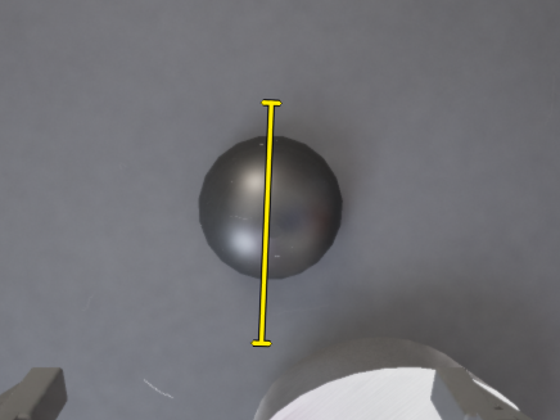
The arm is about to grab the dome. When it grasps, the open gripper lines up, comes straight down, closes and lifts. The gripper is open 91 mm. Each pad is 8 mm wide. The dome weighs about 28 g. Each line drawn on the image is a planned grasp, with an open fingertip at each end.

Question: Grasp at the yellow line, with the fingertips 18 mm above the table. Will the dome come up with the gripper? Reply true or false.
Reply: false
